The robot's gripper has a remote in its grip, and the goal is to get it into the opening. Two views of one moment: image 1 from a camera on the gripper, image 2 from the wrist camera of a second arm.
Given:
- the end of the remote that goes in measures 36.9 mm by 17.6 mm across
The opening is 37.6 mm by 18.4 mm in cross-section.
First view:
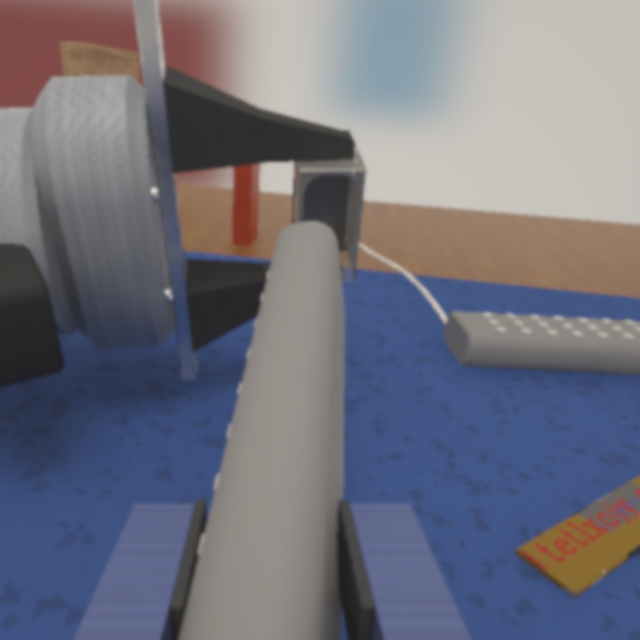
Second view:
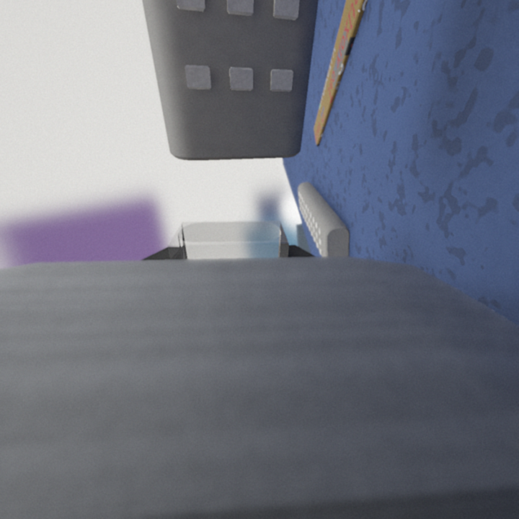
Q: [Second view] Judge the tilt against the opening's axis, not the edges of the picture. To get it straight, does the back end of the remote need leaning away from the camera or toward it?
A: Away from the camera

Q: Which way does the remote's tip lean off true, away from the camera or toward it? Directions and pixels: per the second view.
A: Away
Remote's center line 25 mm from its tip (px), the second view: (233, 36)

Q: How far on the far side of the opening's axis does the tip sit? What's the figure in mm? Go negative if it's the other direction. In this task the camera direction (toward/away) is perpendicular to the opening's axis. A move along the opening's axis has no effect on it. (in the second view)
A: -7

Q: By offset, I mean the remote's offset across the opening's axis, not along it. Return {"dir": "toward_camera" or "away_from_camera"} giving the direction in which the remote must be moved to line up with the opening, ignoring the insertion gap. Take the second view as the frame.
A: {"dir": "away_from_camera"}
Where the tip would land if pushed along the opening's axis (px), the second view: (239, 238)
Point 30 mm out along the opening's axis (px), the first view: (337, 272)

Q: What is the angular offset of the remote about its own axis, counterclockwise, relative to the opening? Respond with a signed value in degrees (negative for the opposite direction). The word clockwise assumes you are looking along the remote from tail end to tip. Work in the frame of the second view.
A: 10

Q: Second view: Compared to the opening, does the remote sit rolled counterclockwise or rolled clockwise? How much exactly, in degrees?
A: Counterclockwise, 10°
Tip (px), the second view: (237, 152)
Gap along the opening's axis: 28 mm
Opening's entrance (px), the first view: (328, 230)
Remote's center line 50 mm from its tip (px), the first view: (300, 383)
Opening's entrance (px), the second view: (230, 230)
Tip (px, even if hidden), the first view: (311, 279)

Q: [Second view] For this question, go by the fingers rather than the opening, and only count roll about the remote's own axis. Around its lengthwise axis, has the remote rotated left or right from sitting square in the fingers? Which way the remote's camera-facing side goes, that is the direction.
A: Right
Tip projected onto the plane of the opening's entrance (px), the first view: (307, 240)
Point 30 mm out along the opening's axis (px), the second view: (225, 141)

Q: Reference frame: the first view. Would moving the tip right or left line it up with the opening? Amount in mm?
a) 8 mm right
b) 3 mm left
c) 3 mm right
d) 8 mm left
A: a

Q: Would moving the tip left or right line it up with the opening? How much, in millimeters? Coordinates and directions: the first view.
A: Right, 8 mm
